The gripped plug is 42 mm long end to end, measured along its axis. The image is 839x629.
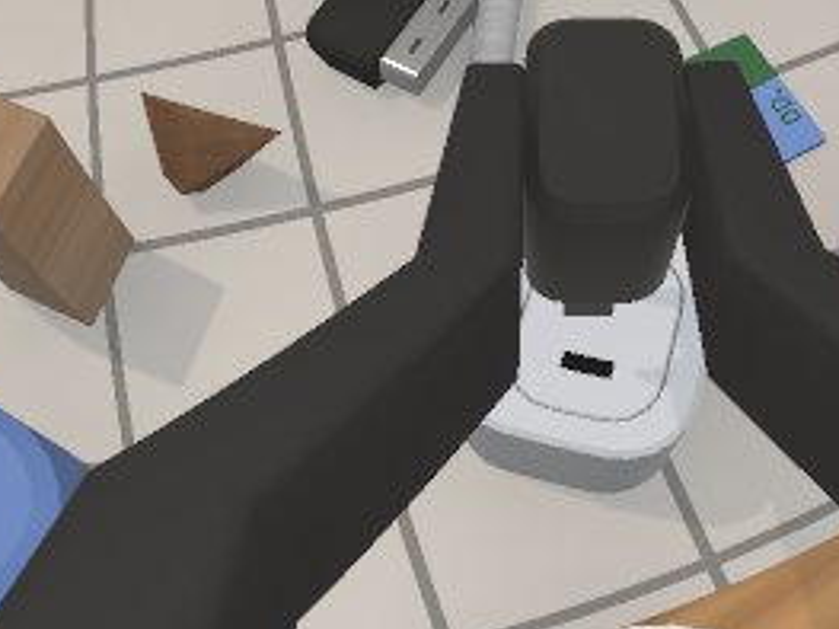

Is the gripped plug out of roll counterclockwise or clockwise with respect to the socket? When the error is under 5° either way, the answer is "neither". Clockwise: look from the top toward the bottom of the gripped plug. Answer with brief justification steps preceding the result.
Across its bottom, its midline runs from (563, 268) to (610, 268)
Matched to the socket, that would run from (564, 263) to (609, 274)
So it's rolled about 15° counterclockwise
So: counterclockwise
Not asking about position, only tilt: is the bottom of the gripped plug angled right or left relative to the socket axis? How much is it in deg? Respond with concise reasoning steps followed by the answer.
Bottom at (587, 268)
30 mm back along its center line: (600, 165)
If it were straight, that would be at (601, 163)
The difference has a component of 0.2 px left
At about 9.19 px/mm, that's 0.2 / 9.19 = 0.0 mm
Its top leans asin(0.0 / 30) = 0° that way
So: 0°
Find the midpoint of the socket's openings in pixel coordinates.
(598, 327)
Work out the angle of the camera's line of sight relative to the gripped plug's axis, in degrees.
23°
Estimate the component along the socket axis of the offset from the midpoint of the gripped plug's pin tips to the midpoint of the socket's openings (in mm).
17.7 mm
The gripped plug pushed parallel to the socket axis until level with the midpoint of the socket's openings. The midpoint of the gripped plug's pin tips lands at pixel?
(580, 312)
